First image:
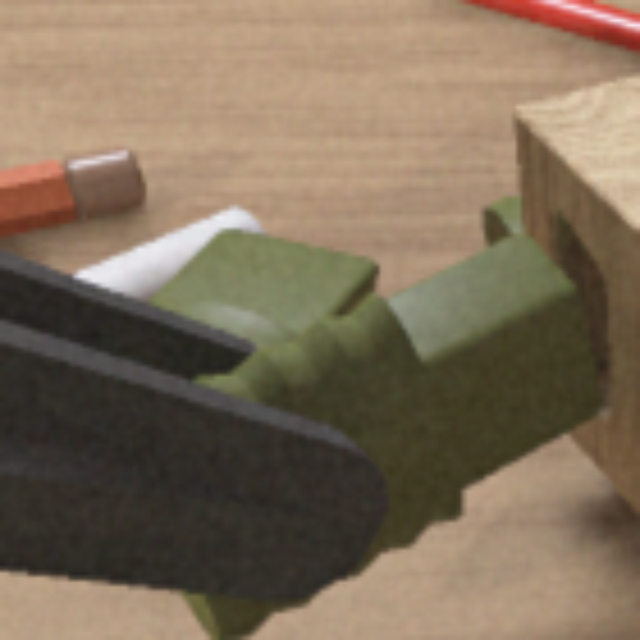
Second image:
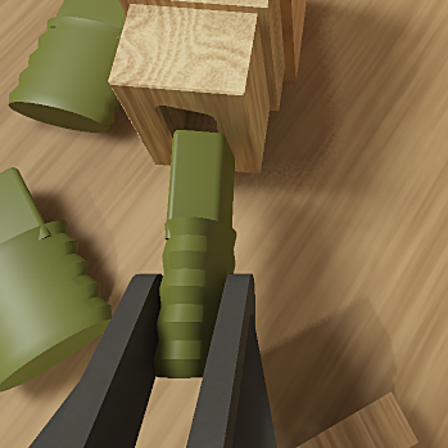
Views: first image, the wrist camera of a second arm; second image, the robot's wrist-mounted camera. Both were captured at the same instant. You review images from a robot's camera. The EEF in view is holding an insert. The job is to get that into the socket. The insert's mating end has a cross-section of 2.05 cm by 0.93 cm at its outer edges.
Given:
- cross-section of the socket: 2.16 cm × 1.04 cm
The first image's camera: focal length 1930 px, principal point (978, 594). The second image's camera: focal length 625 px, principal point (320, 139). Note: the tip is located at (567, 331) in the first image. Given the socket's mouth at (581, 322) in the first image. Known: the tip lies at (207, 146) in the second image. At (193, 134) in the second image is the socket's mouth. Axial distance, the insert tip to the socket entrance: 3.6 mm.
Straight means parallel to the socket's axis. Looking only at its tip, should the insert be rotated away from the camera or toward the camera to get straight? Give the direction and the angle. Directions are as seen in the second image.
Away from the camera, 6°
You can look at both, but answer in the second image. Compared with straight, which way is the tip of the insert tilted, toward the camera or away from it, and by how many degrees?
Toward the camera, 6°
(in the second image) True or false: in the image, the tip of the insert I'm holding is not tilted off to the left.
False
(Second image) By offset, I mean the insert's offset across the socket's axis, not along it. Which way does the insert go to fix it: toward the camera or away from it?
Away from the camera, 3.5 mm.
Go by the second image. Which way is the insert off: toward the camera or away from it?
Toward the camera, 3.5 mm.
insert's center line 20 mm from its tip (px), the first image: (387, 426)
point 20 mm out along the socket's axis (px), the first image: (393, 382)
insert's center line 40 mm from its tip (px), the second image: (194, 361)
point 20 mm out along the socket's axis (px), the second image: (174, 228)
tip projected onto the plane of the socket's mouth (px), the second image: (210, 130)
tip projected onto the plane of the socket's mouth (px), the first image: (599, 321)
